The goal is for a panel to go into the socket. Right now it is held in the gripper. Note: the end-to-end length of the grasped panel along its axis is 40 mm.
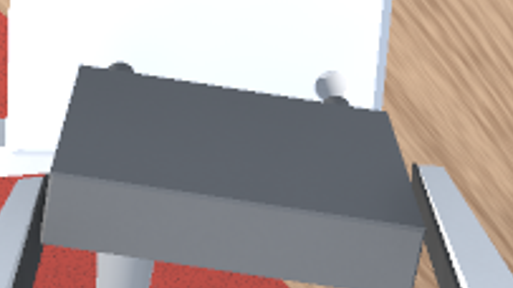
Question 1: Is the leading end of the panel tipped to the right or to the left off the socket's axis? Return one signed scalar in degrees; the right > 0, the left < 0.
3.4
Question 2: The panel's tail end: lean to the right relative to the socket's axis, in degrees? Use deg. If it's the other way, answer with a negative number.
-3.4
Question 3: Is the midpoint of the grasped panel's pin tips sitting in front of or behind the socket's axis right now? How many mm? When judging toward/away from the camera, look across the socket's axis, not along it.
0 mm
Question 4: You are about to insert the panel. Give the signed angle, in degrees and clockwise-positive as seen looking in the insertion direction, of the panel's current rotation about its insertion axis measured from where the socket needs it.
+6.0°
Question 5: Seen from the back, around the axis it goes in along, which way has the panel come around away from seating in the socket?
Clockwise
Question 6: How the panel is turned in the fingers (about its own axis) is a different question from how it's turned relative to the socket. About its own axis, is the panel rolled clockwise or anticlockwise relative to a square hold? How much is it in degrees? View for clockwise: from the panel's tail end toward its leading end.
Clockwise, 11.2°
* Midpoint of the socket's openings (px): (225, 83)
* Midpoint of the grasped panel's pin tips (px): (228, 91)
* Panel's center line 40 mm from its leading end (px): (232, 235)
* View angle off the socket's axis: 24.9°
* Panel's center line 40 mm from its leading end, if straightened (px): (253, 237)
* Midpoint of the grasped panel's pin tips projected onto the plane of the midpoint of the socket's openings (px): (226, 83)
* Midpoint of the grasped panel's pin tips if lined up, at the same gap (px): (227, 91)
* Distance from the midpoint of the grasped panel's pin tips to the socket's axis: 0 mm
